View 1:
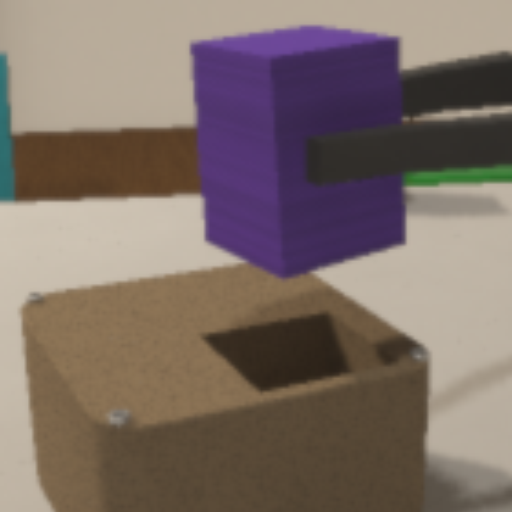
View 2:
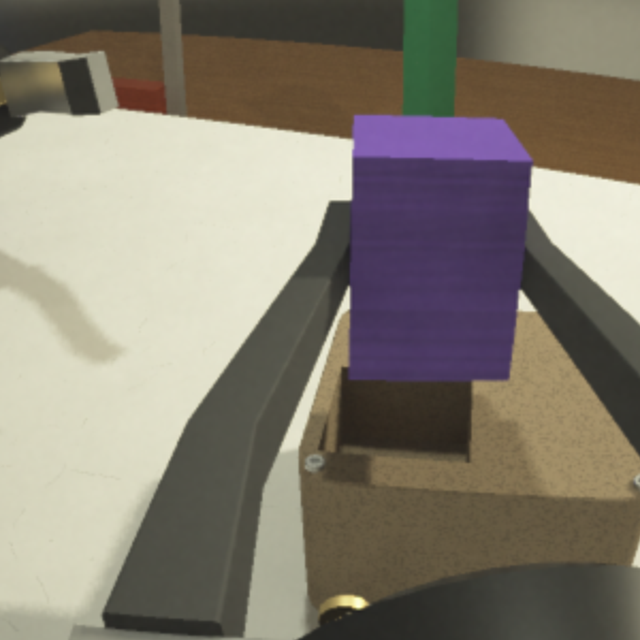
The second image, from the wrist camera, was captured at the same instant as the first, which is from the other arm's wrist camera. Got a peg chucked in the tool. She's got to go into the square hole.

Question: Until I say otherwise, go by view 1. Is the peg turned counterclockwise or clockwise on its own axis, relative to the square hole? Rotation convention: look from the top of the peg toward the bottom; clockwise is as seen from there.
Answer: counterclockwise
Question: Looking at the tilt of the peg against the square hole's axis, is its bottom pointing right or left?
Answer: right
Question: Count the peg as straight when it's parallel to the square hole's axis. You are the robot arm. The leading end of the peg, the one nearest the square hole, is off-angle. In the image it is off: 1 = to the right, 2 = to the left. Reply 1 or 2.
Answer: 1
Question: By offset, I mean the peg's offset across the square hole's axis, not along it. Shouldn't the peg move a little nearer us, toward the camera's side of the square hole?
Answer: Yes
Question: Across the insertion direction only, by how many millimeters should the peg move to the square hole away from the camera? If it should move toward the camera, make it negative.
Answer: -7.0 mm
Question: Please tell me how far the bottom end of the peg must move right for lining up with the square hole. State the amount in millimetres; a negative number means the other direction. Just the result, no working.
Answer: -1.8
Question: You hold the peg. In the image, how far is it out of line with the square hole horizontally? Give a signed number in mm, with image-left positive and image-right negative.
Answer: -1.8 mm
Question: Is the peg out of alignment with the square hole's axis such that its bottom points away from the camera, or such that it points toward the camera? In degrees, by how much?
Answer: 1 degree away
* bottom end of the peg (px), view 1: [304, 243]
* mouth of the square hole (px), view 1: [296, 348]
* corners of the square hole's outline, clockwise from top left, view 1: [198, 335], [328, 311], [400, 362], [259, 392]
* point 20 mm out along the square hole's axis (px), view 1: [296, 274]
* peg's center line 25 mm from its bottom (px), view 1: [298, 145]
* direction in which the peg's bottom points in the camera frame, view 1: [0.05, 0.96, 0.27]
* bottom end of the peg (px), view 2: [424, 341]
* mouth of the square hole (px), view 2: [400, 411]
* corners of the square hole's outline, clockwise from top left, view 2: [341, 366], [473, 375], [470, 462], [317, 450]
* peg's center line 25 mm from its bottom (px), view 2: [429, 245]
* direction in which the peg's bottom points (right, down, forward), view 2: [-0.02, 0.93, 0.37]
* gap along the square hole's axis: 25.6 mm
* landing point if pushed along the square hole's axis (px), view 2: [419, 423]
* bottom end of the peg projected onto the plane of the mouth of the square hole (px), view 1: [303, 337]
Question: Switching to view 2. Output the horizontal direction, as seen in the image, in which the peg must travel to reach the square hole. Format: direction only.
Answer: left
